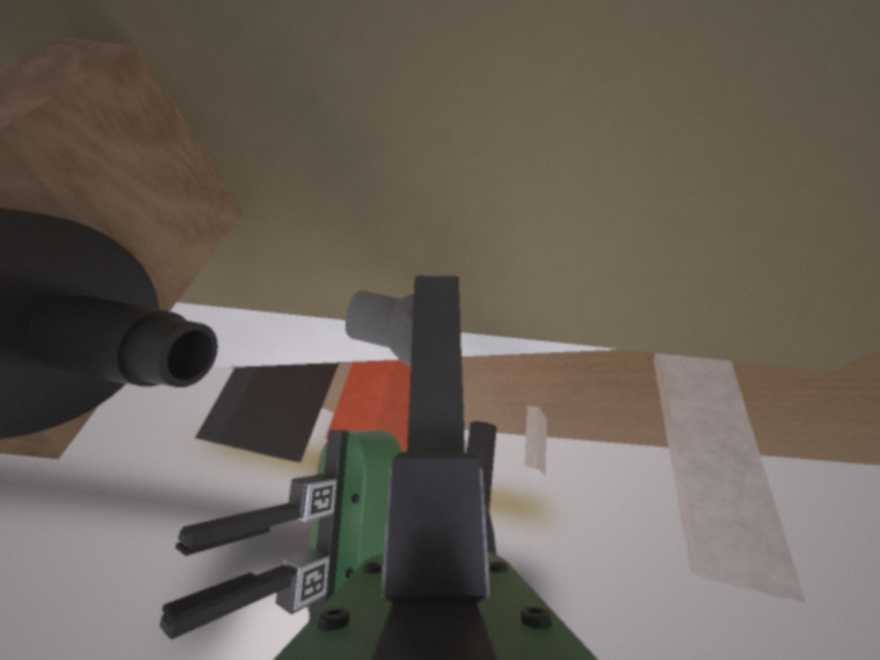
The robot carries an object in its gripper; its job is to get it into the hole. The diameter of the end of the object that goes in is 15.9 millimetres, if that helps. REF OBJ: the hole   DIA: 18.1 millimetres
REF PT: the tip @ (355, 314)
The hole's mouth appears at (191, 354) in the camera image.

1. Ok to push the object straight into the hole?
Not yet. Tilt the object's back end 3 degrees toward the top of the picture, pivoting on its tip. Shift the object 23.8 mm toward the bottom of the picture and 11.5 mm to the far side. Then slide it straight in.

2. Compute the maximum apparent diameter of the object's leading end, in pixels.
47 px

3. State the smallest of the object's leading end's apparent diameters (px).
18 px

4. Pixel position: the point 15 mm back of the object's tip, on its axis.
(401, 324)

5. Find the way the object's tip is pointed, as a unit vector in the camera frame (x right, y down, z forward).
[-0.97, -0.23, 0.09]

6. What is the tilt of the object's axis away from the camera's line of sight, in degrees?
69 degrees

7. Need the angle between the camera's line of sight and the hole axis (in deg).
49 degrees

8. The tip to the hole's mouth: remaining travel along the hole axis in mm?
58.9 mm

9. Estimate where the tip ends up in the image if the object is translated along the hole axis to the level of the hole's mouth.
(182, 281)

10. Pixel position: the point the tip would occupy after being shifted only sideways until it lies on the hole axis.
(350, 386)
